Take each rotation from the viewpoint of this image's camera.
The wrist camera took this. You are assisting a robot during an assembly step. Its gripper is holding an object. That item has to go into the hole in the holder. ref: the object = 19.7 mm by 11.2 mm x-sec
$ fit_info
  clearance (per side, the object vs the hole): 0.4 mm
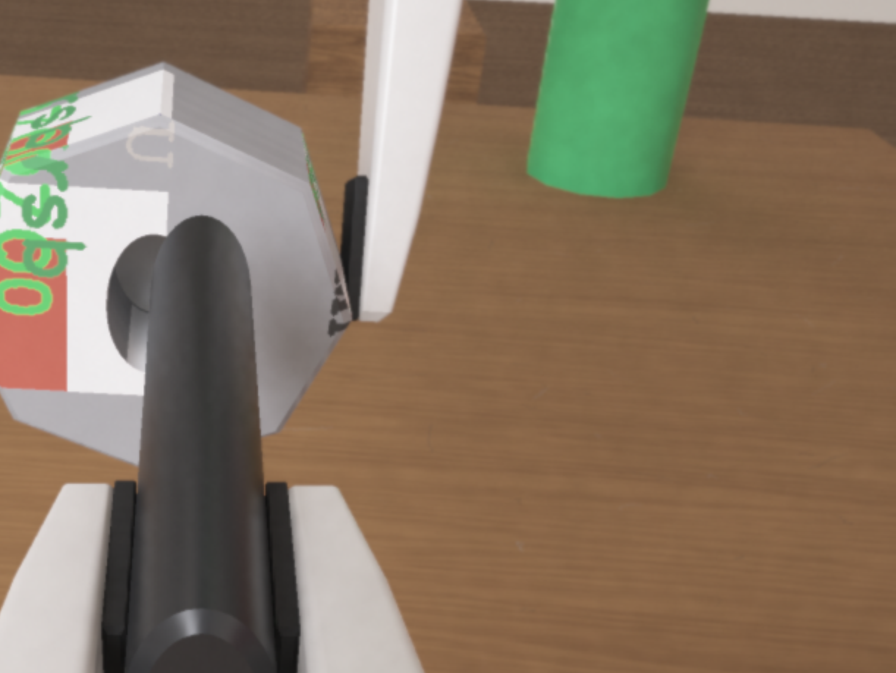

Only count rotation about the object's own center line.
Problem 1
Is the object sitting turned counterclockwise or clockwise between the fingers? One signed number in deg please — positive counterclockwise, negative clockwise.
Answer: 0
